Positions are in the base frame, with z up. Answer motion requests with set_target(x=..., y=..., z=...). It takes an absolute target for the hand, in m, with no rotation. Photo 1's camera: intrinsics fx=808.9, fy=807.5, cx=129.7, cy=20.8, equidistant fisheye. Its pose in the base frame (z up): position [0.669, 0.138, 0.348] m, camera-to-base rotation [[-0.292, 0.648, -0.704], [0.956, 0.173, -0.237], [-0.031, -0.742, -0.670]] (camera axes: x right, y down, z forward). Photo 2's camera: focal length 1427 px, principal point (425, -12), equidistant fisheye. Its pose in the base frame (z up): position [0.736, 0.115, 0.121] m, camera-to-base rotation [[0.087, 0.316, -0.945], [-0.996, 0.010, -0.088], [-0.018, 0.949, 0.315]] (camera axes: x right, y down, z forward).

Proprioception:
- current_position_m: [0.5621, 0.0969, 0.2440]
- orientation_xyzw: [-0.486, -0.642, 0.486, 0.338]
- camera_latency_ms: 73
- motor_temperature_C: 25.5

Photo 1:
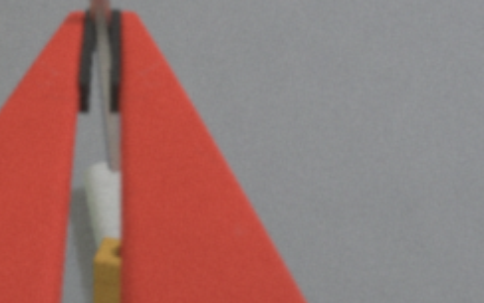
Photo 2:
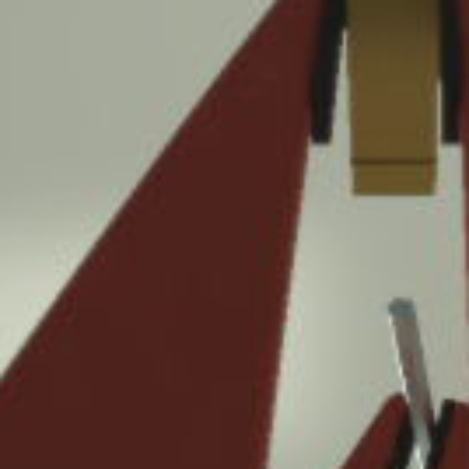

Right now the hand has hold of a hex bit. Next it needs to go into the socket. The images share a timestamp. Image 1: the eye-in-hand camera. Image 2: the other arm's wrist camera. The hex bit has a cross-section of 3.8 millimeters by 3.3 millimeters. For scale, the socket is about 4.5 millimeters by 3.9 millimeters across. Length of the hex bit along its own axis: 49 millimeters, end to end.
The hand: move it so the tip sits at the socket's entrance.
set_target(x=0.5676, y=0.0984, z=0.2214)
